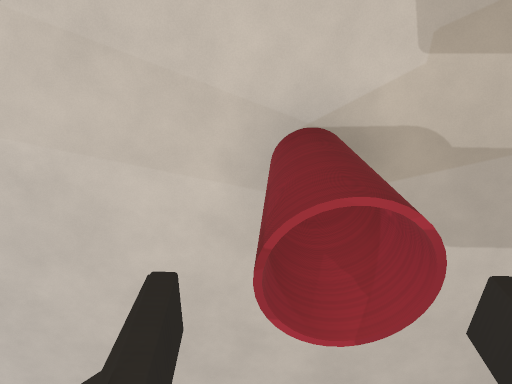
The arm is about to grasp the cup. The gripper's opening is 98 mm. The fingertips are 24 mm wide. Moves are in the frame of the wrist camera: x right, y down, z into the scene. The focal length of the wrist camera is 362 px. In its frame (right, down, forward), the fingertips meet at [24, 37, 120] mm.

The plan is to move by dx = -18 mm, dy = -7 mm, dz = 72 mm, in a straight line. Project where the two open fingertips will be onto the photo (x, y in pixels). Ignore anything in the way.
[175, 247] and [360, 249]

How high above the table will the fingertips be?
64 mm

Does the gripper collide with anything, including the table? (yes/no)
yes

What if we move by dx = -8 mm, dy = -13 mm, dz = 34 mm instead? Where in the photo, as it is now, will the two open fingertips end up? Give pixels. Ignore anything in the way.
[178, 247] and [408, 250]

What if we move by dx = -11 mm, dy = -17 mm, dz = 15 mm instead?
[159, 244] and [421, 247]

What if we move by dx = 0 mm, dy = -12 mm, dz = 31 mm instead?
[196, 251] and [430, 254]

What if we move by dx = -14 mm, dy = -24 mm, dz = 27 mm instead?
[159, 221] and [401, 225]

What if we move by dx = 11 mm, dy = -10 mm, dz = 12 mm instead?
[219, 264] and [487, 268]

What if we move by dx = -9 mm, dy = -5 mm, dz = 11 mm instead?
[163, 279] and [434, 282]

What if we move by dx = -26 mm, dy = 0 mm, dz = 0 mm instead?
[102, 302] and [398, 306]
